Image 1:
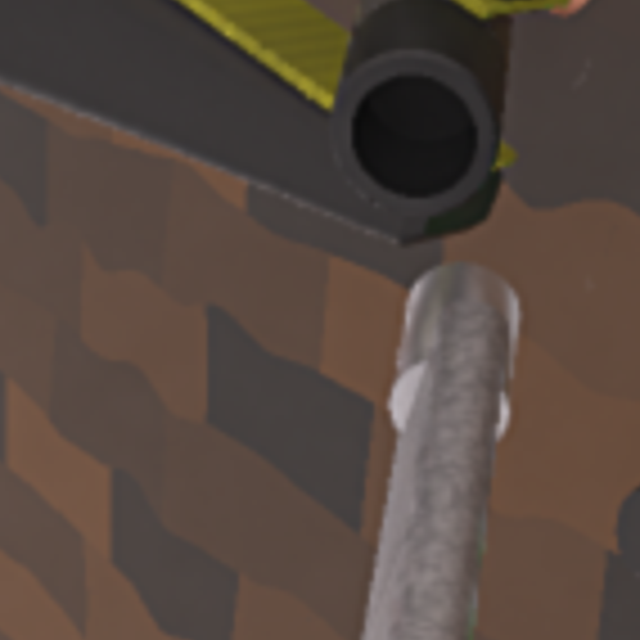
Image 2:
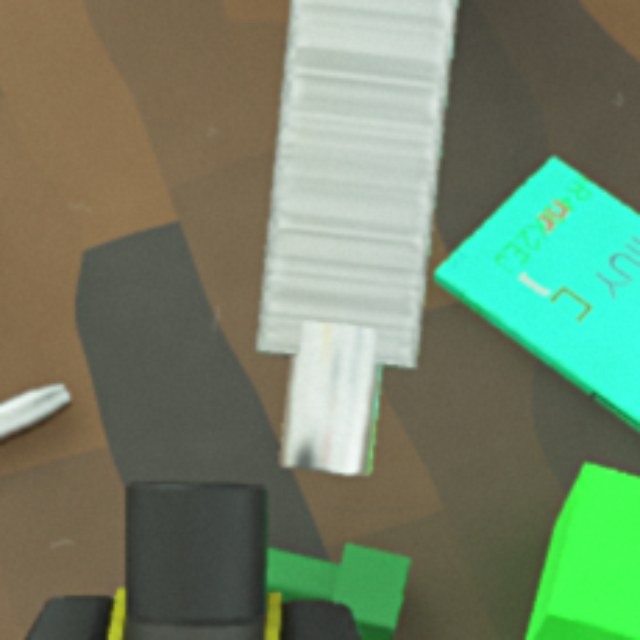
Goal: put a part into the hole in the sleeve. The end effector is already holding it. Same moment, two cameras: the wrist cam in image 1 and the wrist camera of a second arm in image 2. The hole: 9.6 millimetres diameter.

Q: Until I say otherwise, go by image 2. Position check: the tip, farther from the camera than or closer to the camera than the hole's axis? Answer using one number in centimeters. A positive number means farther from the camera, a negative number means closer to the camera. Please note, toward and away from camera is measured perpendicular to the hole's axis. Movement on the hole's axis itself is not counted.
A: +0.71

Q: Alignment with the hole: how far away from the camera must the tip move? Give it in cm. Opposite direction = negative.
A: -0.71

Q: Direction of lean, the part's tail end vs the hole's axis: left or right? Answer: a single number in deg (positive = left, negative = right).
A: -5

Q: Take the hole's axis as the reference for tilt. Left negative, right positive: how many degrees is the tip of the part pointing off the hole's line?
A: -5°
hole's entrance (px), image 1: (414, 137)
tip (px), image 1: (464, 309)
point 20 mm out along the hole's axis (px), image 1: (392, 259)
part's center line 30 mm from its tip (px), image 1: (428, 546)
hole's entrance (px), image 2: (197, 483)
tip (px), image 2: (324, 471)
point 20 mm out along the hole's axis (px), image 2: (200, 258)
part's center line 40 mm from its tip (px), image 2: (369, 43)
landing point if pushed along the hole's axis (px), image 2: (324, 484)
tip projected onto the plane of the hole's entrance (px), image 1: (465, 302)
